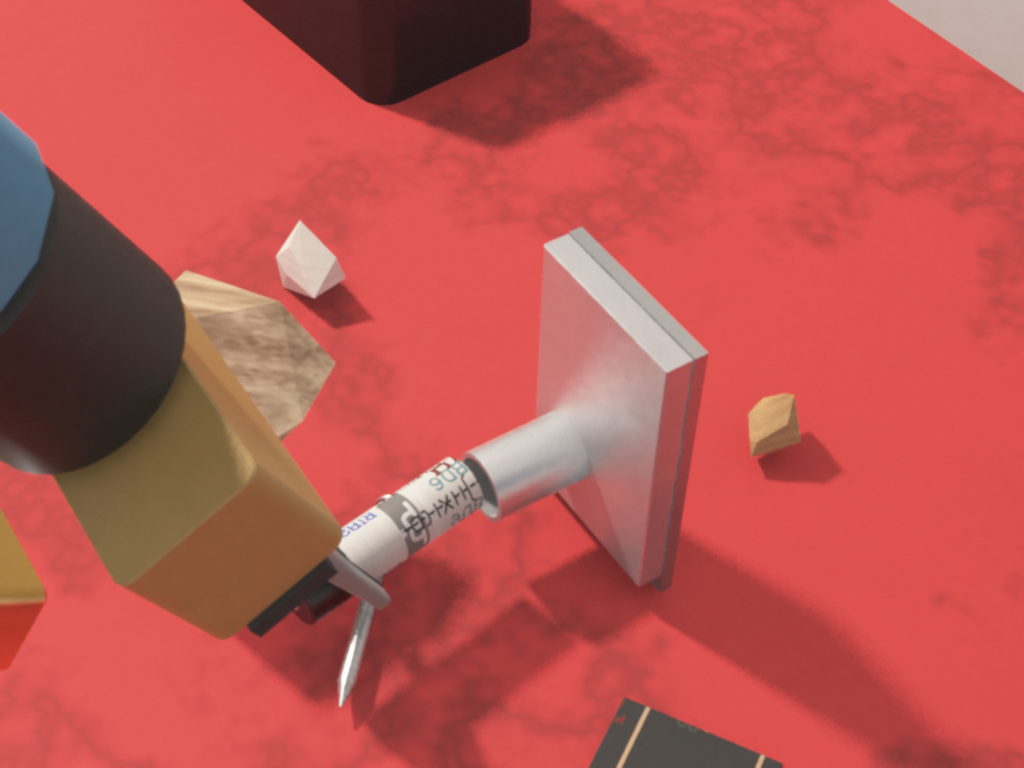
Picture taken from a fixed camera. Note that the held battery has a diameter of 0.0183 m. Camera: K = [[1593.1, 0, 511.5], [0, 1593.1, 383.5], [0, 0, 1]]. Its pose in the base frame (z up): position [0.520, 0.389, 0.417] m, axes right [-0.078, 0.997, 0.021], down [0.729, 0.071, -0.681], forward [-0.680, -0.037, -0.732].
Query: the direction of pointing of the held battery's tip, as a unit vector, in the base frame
[-0.73, 0.68, 0.00]
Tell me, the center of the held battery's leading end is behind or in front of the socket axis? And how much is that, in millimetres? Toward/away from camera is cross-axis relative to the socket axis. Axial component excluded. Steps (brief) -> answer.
Tip at (464, 482), socket at (480, 487)
Gap along the axis ≈ 4.4 mm
Pushed straight in, it lands at (476, 476)
Its miss has a component of 1.2 px toward the viewer
Scale that way ≈ 1.12 px/mm
Offset = 1.2 / 1.12 = 1.1 mm
Answer: In front, 1.1 mm
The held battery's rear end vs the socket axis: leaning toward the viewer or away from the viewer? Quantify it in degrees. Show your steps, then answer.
If it were straight, the held battery would be seen about 70° from end-on
It's seen about 65° from end-on
Its rear end leans 70 - 65 = 5° toward the viewer, so its tip points away from the viewer
Answer: Toward, 5°
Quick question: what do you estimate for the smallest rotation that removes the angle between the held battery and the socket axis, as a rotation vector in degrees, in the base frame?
[0, 0, -10]
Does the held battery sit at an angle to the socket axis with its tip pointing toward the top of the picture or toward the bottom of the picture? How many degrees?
Up, 8°
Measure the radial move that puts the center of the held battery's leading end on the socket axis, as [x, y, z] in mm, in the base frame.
[1.8, 1.4, -3.0]
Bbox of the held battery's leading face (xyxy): [444, 456, 484, 507]
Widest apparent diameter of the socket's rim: 65 px
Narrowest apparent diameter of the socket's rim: 22 px
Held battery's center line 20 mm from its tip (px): (414, 516)
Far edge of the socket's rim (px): (470, 492)
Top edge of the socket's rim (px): (466, 458)
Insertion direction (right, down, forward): [0.84, -0.39, 0.38]
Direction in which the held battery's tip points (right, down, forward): [0.74, -0.48, 0.48]
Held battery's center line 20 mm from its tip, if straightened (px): (407, 509)
